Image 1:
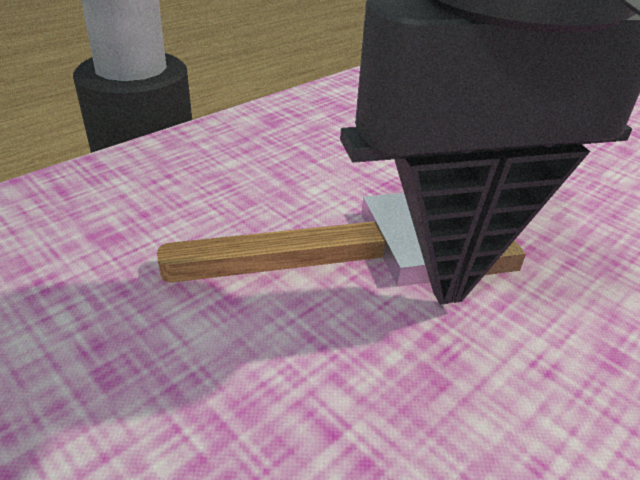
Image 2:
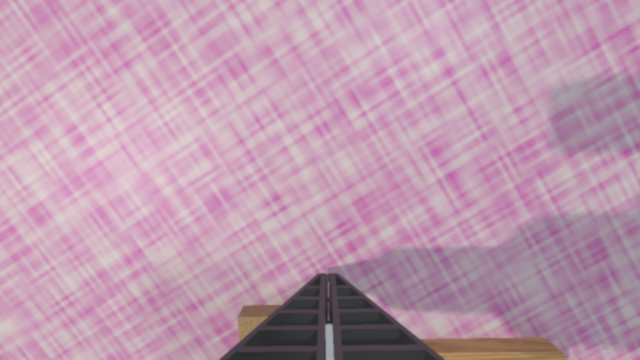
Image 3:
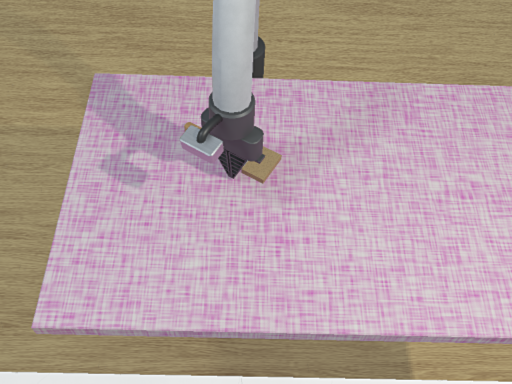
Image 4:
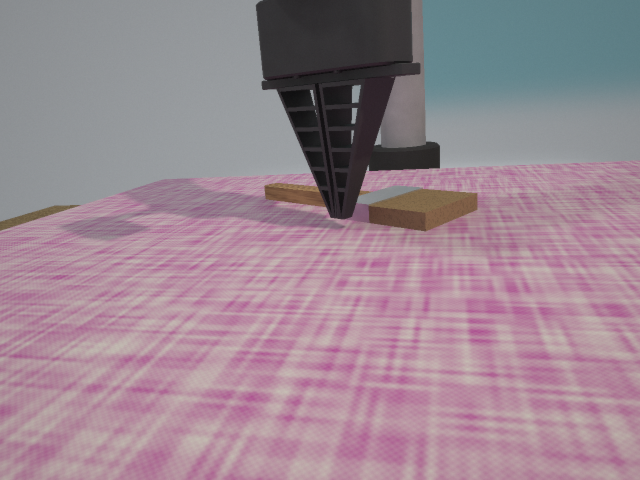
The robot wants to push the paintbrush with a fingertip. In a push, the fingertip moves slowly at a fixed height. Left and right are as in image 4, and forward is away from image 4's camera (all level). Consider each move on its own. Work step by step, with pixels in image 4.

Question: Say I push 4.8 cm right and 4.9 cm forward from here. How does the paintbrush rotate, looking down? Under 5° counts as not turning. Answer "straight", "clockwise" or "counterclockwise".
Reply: Center of mass: (372, 201)
Path: (341, 217) to (402, 197)
Looking along the push, its line passes 1.6 cm right of the center of mass.
Pushing on the right turns it counterclockwise.
Answer: counterclockwise

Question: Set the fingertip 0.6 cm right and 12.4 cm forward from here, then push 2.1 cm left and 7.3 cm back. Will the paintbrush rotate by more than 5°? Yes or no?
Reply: Center of mass: (372, 201)
Path: (341, 186) to (318, 204)
Looking along the push, its line passes 4.0 cm right of the center of mass.
Pushing on the right turns it counterclockwise.
Answer: Yes

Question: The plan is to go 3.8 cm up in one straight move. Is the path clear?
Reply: Path of the gripper's tip: (341, 217) to (337, 160)
Height above the table: 0.7 cm to 4.5 cm
Nothing is in the way.
Answer: Yes

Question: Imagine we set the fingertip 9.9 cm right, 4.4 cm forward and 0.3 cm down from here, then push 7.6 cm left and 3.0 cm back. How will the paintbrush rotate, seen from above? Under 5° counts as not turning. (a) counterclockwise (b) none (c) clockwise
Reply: Center of mass: (372, 201)
Path: (471, 198) to (374, 214)
Looking along the push, its line passes 3.1 cm left of the center of mass.
Pushing on the left turns it clockwise.
Answer: c

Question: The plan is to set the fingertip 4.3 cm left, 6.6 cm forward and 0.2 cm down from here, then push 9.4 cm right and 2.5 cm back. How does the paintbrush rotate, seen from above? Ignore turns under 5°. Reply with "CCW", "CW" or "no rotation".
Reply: Center of mass: (372, 201)
Path: (283, 204) to (406, 202)
Looking along the push, its line passes 0.1 cm right of the center of mass.
That leaves almost no lever to turn it.
Answer: no rotation

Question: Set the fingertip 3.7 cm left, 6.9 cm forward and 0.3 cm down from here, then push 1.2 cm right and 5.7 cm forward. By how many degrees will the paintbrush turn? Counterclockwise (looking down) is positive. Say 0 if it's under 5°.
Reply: Center of mass: (372, 201)
Path: (292, 205) to (309, 191)
Looking along the push, its line passes 6.5 cm left of the center of mass.
Pushing on the left turns it clockwise.
Answer: -16
